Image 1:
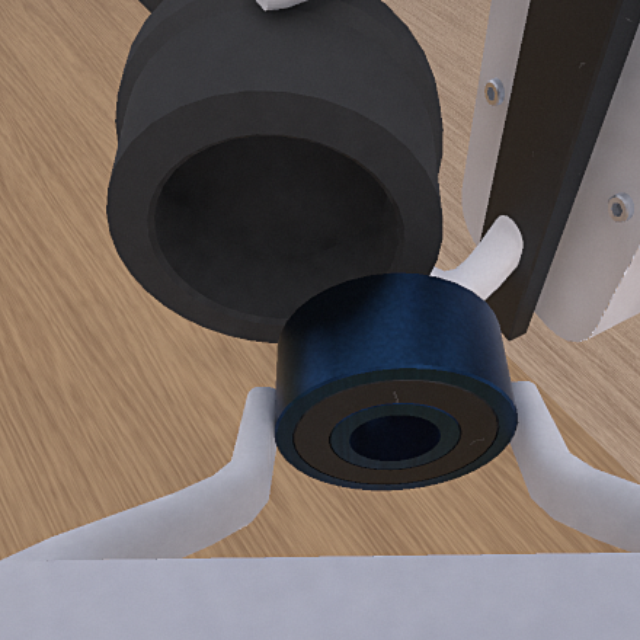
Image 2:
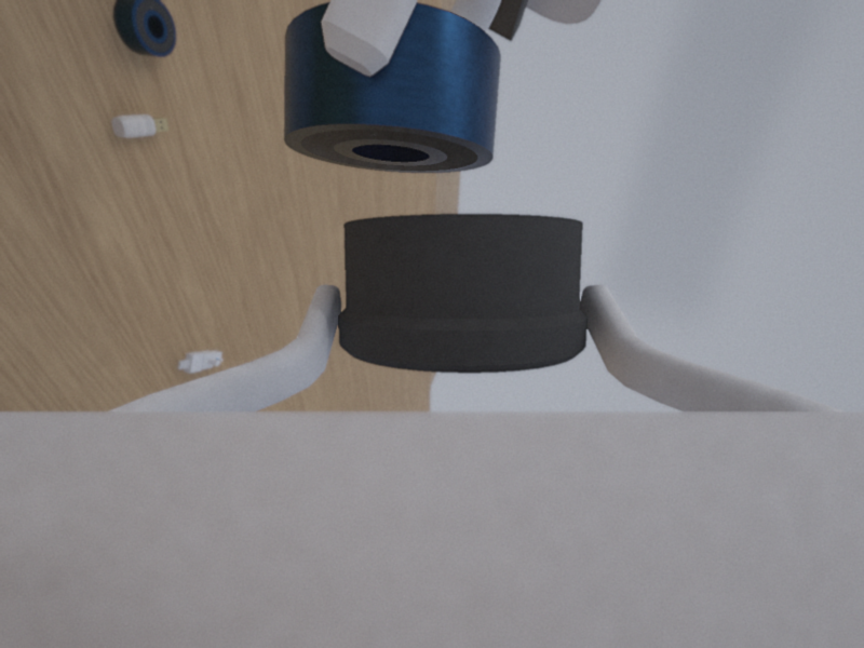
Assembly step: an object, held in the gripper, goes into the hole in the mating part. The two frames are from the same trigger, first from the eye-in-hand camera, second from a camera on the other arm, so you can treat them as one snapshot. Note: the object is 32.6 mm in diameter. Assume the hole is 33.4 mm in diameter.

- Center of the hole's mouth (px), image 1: [278, 247]
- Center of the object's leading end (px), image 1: [387, 354]
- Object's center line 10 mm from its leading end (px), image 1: [392, 411]
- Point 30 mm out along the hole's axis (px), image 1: [268, 440]
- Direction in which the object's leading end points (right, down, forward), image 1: [-0.02, -0.86, 0.51]
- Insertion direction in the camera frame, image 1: [0.00, -0.89, 0.46]
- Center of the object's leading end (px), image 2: [391, 154]
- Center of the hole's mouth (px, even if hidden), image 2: [461, 225]
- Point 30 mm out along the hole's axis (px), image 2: [462, 62]
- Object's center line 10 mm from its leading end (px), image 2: [394, 87]
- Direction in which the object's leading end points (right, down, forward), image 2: [-0.06, 0.99, 0.15]
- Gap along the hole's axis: 10.1 mm
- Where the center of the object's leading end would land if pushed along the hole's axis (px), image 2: [391, 218]
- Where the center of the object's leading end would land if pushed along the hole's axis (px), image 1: [385, 300]
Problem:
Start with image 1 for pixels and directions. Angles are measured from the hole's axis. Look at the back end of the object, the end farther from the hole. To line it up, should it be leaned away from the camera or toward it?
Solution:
Away
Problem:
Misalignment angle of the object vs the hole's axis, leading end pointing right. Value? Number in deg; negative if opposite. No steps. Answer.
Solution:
-1
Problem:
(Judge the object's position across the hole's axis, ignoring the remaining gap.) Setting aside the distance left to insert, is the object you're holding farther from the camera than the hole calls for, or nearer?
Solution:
Farther
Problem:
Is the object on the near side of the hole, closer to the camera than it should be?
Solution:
No
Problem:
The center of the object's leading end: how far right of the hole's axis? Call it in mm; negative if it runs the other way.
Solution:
+15.6
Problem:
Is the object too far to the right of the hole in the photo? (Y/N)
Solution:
Y
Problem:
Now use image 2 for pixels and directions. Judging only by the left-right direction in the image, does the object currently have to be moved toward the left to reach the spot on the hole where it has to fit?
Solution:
No
